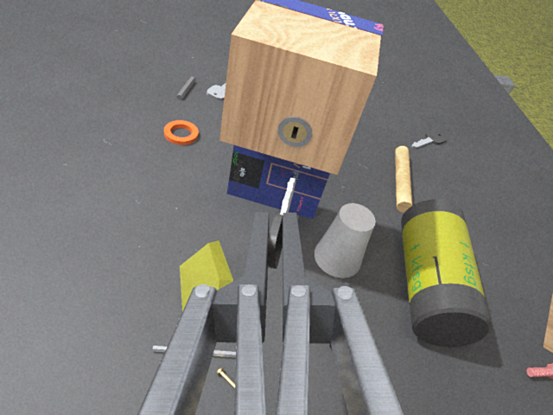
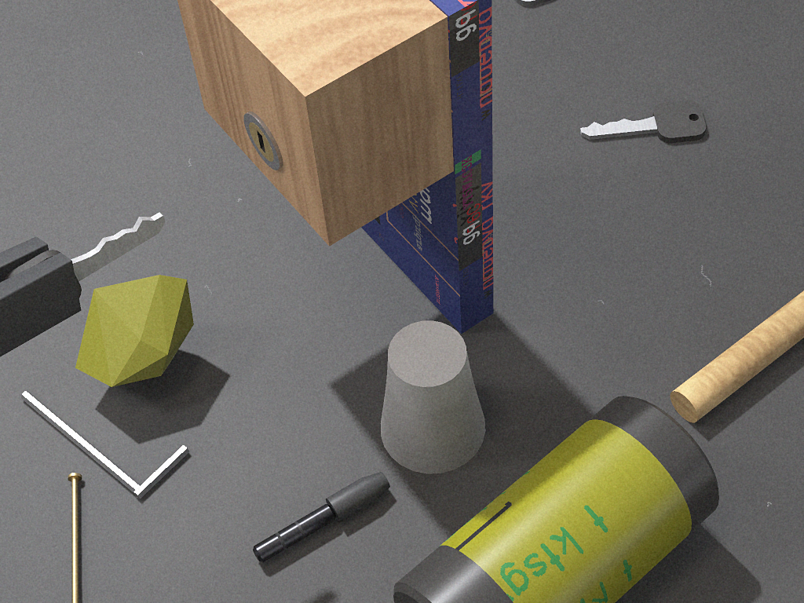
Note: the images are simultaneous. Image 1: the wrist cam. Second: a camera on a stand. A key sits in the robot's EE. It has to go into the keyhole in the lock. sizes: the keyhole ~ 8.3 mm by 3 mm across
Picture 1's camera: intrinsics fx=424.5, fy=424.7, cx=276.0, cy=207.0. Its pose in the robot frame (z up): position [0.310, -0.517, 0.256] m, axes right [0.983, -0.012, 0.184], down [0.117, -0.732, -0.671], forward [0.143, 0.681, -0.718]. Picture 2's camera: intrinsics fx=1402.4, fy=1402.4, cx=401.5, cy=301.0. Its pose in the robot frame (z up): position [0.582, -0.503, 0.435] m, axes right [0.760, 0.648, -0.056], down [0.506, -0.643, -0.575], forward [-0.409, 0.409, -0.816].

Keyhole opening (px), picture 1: [294, 132]
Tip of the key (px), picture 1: [292, 179]
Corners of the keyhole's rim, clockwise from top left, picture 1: [293, 125], [298, 127], [295, 139], [290, 137]
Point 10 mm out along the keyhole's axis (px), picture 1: [291, 142]
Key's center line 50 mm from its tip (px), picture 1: [271, 258]
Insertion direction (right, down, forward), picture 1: [0.21, -0.69, 0.70]
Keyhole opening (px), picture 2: [261, 142]
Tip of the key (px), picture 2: [162, 216]
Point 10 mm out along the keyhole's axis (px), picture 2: [233, 157]
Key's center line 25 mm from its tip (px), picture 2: [89, 260]
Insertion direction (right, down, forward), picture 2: [0.81, -0.51, 0.30]
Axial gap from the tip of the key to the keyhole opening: 39.1 mm
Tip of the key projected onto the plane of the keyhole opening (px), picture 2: [272, 153]
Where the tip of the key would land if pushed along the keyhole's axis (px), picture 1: [305, 135]
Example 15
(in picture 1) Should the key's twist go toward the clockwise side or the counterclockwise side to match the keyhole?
clockwise
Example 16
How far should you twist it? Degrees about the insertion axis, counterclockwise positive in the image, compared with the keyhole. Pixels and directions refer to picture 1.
-12
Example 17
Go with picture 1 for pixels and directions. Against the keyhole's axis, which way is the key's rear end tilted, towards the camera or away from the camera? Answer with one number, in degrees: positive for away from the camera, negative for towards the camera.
1
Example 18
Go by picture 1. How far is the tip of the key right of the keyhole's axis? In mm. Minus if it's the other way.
6.4
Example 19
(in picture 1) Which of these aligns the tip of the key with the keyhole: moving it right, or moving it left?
Left
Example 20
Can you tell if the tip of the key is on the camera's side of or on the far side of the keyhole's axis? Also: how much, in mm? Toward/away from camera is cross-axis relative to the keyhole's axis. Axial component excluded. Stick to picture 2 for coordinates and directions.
Camera's side, 4.4 mm
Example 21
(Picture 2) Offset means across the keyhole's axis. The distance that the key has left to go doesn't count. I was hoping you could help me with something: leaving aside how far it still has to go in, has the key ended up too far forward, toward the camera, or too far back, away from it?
forward
